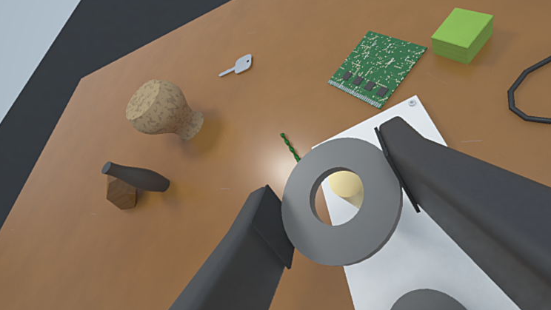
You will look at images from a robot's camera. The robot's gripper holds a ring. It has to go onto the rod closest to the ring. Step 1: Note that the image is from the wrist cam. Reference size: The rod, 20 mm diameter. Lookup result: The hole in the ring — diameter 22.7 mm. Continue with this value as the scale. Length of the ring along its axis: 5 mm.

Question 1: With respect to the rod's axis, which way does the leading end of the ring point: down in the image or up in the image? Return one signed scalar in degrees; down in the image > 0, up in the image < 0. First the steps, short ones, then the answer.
Leading end at (340, 198)
10 mm back along its center line: (329, 190)
If it were straight, that would be at (329, 191)
The difference has a component of 0.6 px up in the image
At about 2.67 px/mm, that's 0.6 / 2.67 = 0.2 mm
Its back end leans asin(0.2 / 10) = 1° that way, so its leading end points down in the image
Answer: 1
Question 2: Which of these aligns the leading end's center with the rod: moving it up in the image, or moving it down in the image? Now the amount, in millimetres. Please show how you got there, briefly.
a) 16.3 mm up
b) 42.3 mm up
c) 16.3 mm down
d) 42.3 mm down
Leading end at (340, 198), rod at (346, 177)
Gap along the axis ≈ 21.2 mm
Pushed straight on, it lands at (358, 209)
Its miss has a component of 33.6 px down in the image
Scale that way ≈ 2.06 px/mm
Offset = 33.6 / 2.06 = 16.3 mm
Answer: a
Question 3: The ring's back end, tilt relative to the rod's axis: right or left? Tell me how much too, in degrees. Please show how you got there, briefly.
Leading end at (340, 198)
10 mm back along its center line: (329, 190)
If it were straight, that would be at (329, 191)
The difference has a component of 0.2 px left
At about 2.51 px/mm, that's 0.2 / 2.51 = 0.1 mm
Its back end leans asin(0.1 / 10) = 1° that way, so its leading end points right
Answer: left, 1 deg
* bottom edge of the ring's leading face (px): (341, 266)
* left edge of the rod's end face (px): (328, 179)
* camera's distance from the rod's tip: 13.4 cm
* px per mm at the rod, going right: 1.9
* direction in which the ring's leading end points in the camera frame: [0.43, 0.44, 0.79]
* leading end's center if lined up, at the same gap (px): (328, 162)
